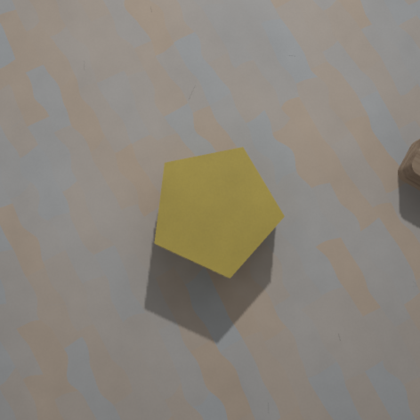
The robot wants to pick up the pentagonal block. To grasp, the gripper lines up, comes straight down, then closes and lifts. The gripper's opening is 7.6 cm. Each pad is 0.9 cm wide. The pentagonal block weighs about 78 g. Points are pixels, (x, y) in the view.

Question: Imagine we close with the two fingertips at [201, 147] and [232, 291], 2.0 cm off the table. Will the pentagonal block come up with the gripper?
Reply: Yes.
